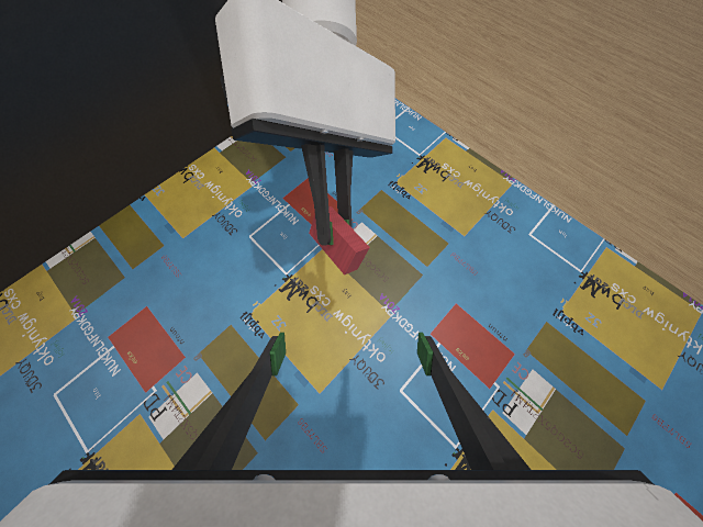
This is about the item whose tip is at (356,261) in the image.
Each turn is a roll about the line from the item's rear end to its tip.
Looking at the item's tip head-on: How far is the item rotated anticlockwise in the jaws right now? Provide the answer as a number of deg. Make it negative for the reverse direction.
6.4
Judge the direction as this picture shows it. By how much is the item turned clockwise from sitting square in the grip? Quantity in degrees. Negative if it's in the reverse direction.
-6.4
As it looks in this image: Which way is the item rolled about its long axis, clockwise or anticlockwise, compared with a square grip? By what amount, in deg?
anticlockwise, 6.4 degrees
